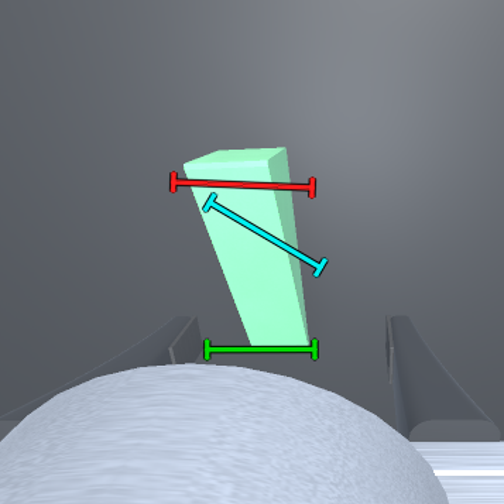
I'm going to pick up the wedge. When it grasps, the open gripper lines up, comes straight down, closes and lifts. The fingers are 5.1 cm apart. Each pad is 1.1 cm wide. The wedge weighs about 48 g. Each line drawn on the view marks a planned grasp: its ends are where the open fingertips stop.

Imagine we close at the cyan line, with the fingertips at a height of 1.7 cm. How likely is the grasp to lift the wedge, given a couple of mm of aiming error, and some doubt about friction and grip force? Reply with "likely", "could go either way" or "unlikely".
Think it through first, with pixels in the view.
Open fingertips: (209, 202) and (320, 267)
Way in: a finger hits the wedge at (195, 197).
Answer: unlikely
